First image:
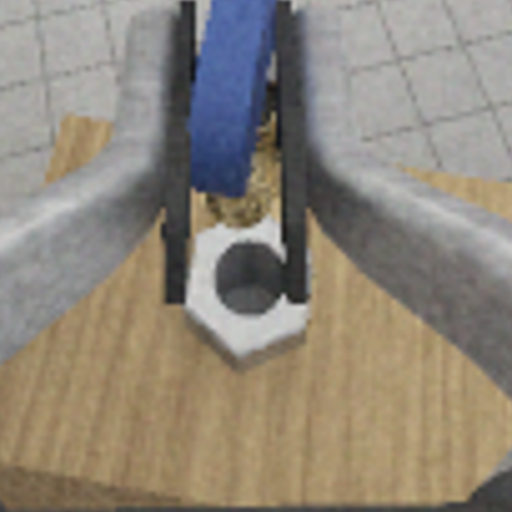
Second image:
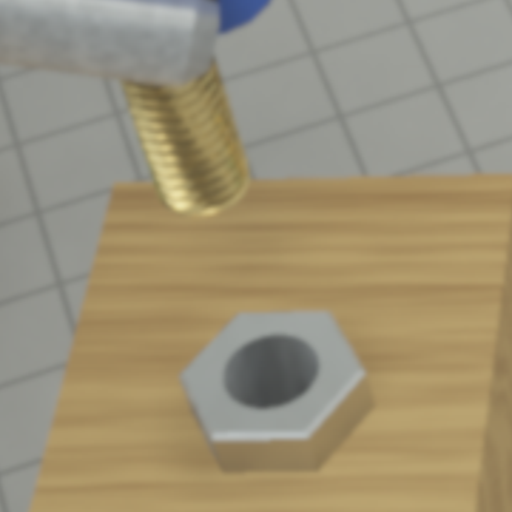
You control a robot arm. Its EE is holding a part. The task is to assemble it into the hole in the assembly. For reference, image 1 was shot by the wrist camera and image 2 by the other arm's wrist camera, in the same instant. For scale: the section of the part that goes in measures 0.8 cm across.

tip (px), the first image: [239, 193]
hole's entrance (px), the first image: [249, 277]
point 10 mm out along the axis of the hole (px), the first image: [249, 240]
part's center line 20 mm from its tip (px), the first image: [239, 95]
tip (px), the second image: [204, 185]
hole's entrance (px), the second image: [271, 371]
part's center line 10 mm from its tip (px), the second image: [177, 99]
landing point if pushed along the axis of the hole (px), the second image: [262, 363]
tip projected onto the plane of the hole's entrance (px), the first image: [239, 284]
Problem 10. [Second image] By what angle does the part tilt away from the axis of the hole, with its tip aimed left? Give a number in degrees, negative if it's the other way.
0
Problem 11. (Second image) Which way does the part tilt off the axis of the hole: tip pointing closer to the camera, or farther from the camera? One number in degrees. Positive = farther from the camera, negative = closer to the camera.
0
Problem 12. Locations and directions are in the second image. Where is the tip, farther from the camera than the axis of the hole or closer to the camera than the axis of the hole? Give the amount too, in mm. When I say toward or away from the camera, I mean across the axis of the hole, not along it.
1 mm farther
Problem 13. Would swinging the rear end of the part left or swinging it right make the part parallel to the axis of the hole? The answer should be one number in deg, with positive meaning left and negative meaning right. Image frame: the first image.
0
